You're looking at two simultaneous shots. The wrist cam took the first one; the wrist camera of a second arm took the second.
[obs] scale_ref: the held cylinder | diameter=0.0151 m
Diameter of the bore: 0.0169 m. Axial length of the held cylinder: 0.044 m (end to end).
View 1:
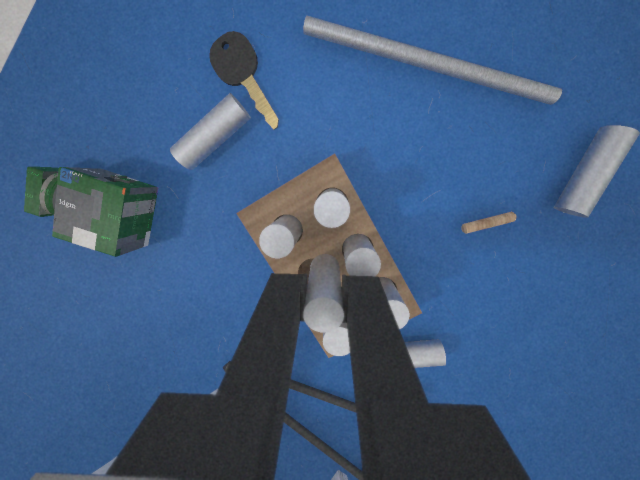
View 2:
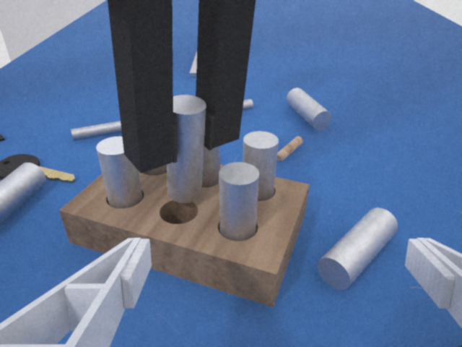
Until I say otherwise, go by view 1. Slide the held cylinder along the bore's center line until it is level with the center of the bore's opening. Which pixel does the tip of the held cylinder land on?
[325, 264]
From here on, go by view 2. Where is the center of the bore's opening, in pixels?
[178, 211]
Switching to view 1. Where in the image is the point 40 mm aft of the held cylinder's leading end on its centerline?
[323, 310]
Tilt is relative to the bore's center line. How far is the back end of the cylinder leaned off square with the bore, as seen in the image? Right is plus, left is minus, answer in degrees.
2°
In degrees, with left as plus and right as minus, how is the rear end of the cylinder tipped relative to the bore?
-2°
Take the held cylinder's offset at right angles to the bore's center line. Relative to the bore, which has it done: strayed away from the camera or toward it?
toward
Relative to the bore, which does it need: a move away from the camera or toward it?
away
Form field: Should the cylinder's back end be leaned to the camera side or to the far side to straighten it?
The back end should be leaned 6° to the camera side.
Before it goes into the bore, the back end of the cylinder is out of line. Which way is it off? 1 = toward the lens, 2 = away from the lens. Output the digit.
2
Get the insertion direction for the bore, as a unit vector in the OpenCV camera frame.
[0.05, -0.22, 0.98]
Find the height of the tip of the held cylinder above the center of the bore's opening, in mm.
4.8 mm
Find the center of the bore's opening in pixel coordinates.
[313, 273]
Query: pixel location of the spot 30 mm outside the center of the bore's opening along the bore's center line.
[308, 296]
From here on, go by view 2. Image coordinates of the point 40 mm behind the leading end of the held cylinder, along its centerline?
[185, 112]
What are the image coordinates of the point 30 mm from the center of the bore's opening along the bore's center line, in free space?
[173, 152]
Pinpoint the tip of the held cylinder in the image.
[184, 191]
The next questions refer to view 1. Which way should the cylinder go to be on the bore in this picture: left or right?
left
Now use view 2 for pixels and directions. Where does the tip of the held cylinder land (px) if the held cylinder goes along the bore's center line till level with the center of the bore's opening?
[185, 199]
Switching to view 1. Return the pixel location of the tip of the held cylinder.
[324, 267]
